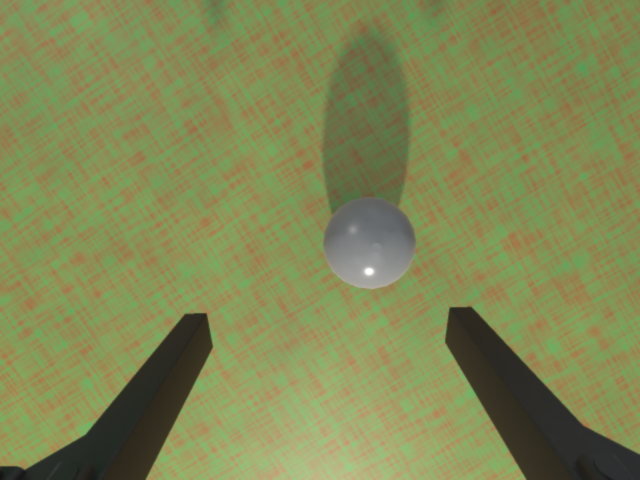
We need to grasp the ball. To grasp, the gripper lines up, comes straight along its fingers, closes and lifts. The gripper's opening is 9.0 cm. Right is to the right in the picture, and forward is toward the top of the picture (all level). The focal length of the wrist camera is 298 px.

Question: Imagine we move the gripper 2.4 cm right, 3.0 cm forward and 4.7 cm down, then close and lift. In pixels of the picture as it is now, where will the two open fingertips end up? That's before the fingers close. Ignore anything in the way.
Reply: (287, 242) and (458, 237)

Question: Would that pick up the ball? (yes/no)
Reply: yes
